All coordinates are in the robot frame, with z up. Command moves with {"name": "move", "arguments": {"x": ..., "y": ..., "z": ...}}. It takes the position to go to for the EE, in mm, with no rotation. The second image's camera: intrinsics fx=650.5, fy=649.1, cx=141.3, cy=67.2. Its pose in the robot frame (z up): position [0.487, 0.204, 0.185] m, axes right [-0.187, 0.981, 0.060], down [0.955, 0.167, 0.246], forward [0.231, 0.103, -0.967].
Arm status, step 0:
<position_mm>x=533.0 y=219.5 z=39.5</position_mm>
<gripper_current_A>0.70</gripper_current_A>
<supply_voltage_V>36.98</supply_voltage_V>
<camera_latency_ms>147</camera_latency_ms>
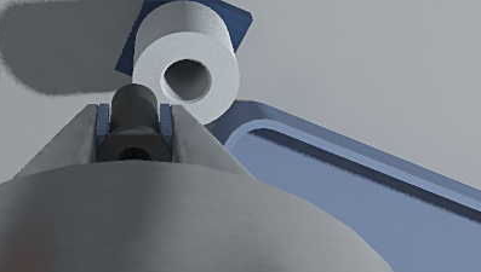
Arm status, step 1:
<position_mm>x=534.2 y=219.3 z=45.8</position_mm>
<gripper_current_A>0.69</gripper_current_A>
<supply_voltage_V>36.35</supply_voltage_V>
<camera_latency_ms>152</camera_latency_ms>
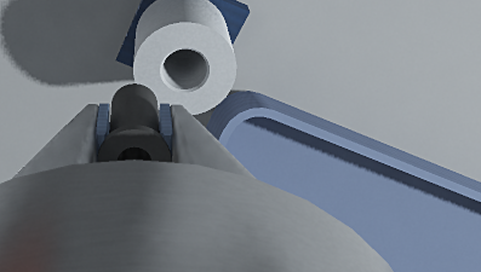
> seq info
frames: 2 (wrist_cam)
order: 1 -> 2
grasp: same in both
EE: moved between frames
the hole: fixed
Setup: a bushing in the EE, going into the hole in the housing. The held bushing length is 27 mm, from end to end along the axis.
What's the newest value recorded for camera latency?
152 ms

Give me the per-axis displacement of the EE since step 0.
x=1.2 y=-0.2 z=6.3

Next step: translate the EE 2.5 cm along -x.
{"name": "move", "arguments": {"x": 509.2, "y": 219.3, "z": 45.8}}
